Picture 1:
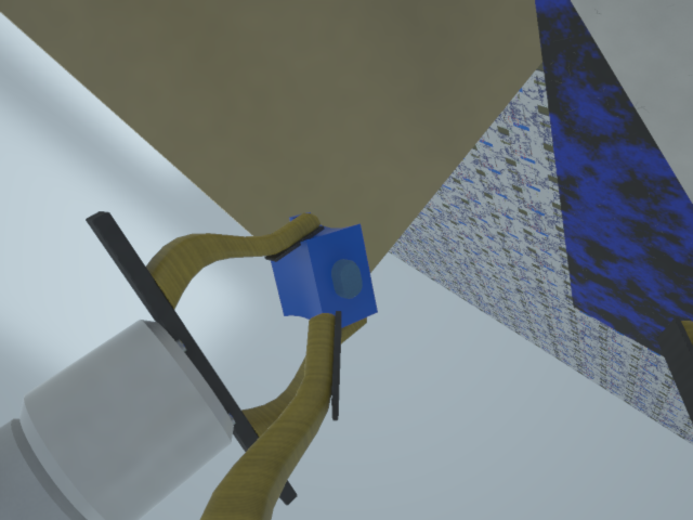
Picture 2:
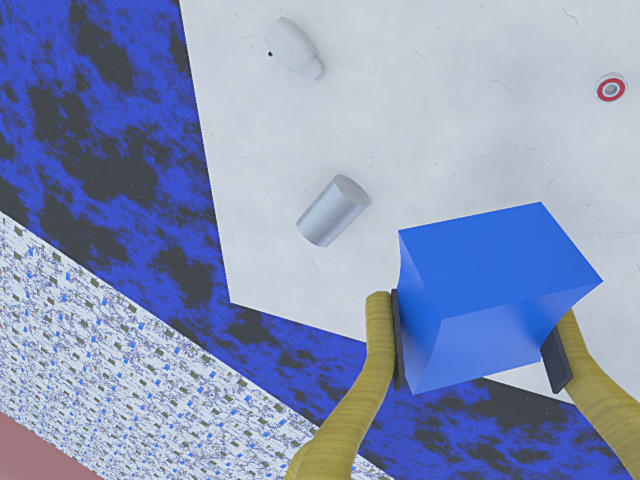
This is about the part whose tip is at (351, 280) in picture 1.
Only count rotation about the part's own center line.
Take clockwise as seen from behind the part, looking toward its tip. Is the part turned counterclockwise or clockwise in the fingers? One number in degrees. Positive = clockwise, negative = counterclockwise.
-16
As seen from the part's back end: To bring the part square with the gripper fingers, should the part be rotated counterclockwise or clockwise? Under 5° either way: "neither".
Clockwise
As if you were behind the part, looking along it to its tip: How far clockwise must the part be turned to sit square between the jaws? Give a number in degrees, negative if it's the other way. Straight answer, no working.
+16
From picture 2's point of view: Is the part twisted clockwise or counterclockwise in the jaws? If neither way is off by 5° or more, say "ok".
Counterclockwise
